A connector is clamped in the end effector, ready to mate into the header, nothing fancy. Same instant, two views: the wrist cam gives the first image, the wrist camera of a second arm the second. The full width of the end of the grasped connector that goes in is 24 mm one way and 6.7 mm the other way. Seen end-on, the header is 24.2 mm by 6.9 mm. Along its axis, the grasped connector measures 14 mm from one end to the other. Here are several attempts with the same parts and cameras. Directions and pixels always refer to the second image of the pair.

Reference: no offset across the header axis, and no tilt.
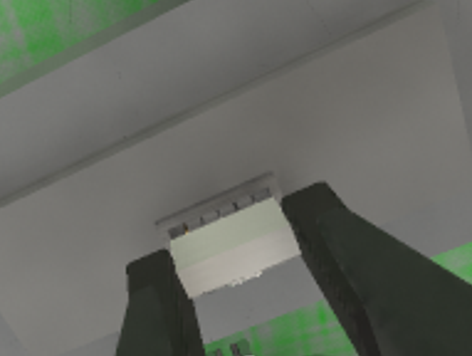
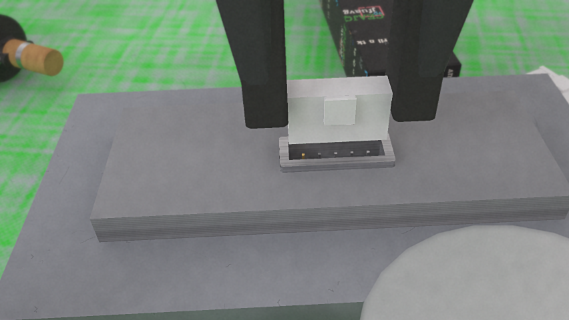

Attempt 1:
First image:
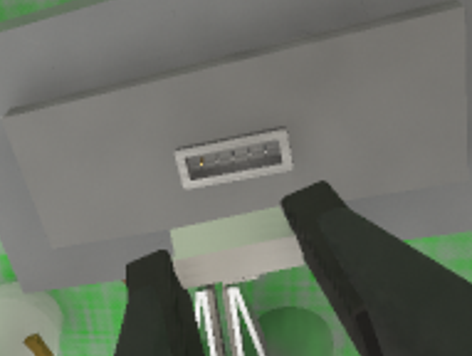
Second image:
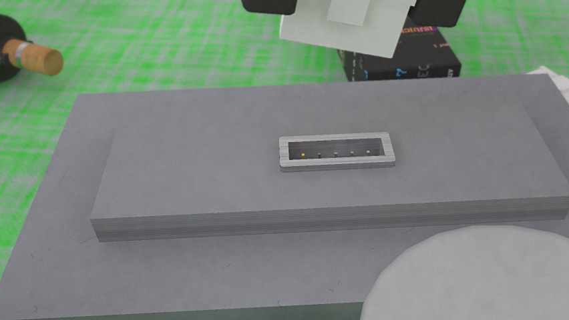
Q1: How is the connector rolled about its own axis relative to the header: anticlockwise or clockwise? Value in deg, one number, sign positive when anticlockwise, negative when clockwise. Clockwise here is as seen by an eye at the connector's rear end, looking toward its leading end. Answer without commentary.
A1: -3

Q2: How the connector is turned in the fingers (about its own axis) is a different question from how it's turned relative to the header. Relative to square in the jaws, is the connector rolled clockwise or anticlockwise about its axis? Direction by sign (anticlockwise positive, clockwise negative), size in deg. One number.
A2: -13

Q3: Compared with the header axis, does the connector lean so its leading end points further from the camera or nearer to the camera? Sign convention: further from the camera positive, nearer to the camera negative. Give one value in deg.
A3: -3
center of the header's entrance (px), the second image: [335, 148]
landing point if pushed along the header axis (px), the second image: [331, 154]
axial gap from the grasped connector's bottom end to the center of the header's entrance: 32.1 mm

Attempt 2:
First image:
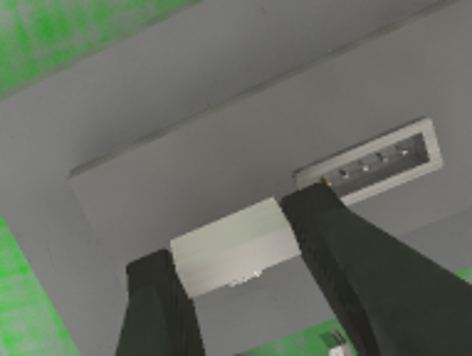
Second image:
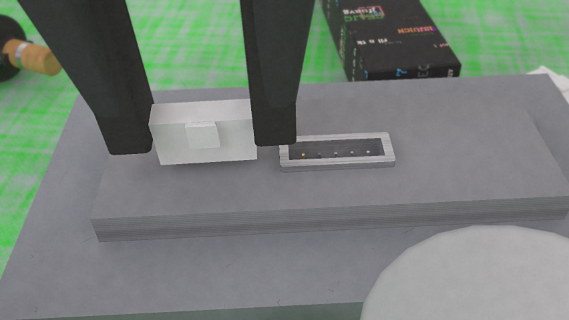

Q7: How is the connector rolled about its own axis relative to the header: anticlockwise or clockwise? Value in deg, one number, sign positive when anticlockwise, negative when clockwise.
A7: 1

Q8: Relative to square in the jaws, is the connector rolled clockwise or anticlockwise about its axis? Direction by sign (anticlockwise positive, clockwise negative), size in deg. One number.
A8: 0

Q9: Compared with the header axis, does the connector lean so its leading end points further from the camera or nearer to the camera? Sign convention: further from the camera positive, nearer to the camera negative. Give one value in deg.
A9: 5
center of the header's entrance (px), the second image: [335, 148]
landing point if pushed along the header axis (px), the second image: [210, 154]
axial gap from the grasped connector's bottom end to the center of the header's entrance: 0.5 mm

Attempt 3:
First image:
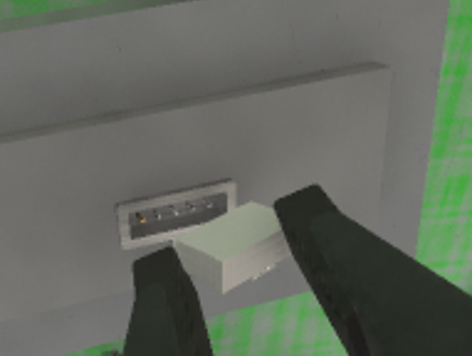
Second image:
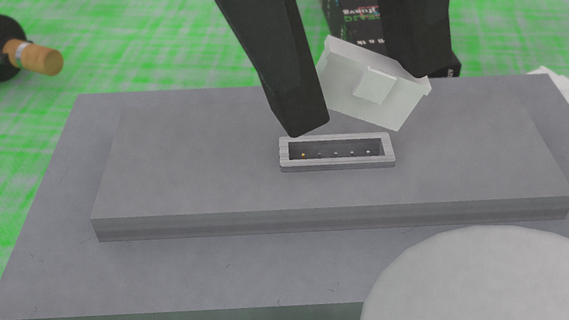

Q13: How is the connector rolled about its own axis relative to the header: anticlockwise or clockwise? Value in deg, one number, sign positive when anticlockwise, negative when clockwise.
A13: -2

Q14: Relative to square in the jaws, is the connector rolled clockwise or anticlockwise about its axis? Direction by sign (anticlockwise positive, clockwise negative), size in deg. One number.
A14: -26

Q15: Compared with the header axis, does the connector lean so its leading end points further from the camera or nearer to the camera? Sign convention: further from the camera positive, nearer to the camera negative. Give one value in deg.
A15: -3
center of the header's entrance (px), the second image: [335, 148]
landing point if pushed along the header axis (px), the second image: [349, 147]
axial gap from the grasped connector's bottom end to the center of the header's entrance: 12.1 mm

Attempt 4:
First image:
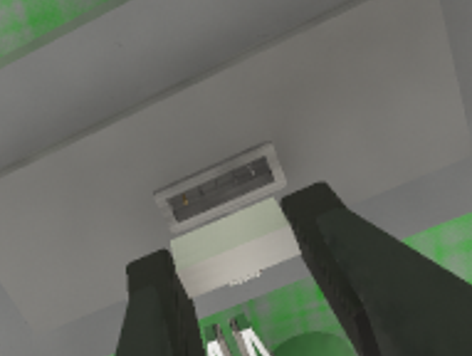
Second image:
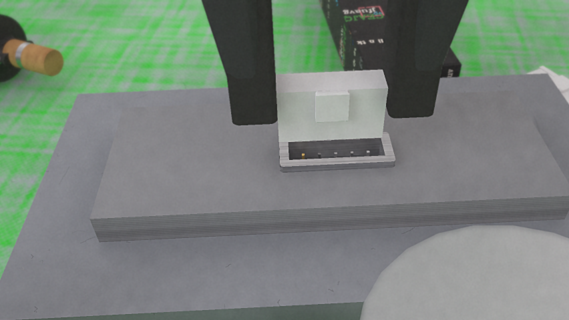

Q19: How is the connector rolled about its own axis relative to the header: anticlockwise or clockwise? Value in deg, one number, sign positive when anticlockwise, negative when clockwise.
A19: 0

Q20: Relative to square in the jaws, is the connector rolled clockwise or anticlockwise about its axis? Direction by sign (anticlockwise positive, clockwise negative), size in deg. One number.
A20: 0

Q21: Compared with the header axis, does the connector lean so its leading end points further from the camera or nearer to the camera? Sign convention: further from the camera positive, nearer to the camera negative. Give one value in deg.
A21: 0
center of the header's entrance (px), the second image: [335, 148]
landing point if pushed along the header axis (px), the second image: [328, 162]
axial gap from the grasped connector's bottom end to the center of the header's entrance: 9.8 mm

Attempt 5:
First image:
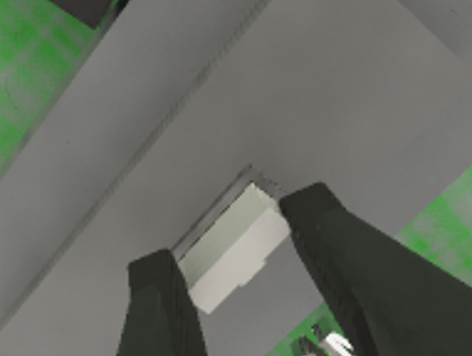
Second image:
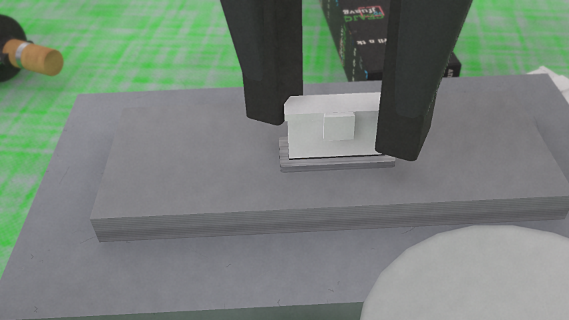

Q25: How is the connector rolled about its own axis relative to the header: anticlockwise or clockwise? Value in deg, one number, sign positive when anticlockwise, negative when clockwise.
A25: 0

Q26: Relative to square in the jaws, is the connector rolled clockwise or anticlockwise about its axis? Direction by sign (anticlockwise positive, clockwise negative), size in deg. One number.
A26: 27

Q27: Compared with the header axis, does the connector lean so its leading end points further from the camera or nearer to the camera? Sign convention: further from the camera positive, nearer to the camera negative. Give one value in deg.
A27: 0
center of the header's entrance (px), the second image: [335, 148]
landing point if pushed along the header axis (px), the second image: [335, 148]
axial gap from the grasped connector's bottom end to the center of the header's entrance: 0.2 mm
